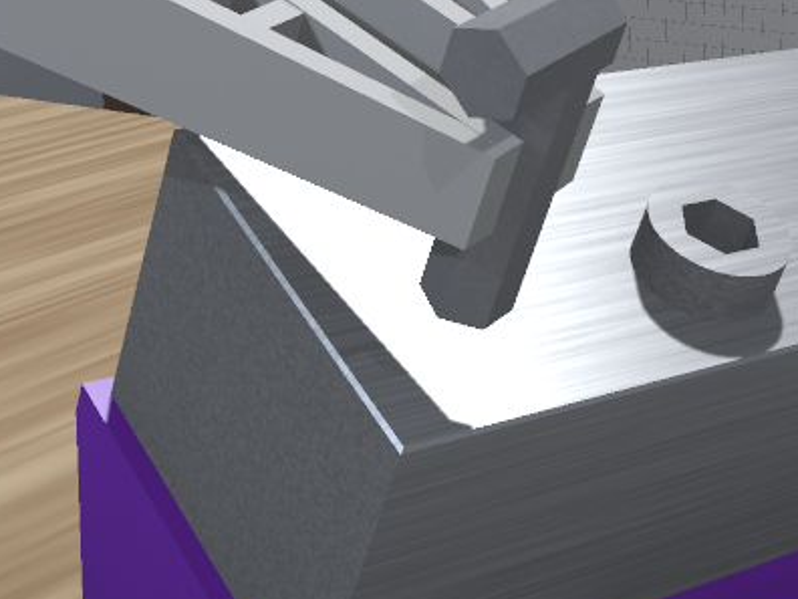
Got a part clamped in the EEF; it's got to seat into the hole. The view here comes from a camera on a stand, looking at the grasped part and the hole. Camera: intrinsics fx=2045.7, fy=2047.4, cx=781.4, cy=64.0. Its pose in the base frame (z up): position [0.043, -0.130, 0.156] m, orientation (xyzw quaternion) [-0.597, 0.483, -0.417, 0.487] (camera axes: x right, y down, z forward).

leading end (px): (464, 301)
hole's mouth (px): (720, 226)
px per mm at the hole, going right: 8.6
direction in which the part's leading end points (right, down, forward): [-0.33, 0.81, 0.49]
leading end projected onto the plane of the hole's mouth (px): (455, 327)
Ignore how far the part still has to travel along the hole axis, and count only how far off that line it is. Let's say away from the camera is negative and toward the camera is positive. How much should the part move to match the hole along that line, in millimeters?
-33.9 mm
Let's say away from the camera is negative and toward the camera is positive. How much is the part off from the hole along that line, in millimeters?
+33.9 mm
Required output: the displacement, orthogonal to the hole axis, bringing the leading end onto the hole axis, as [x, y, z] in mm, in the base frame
[35.8, -19.4, 3.0]
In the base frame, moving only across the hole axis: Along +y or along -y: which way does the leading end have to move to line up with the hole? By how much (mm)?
19.4 mm -y
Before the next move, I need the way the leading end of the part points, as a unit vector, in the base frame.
[0.27, 0.37, -0.89]
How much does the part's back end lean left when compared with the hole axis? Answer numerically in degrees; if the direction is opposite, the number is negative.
0
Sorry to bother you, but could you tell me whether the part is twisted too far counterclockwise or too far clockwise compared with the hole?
Counterclockwise
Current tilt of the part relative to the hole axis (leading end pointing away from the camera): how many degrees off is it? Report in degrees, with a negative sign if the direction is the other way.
0
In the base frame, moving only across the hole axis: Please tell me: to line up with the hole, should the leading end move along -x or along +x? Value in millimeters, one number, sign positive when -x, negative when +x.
-35.8
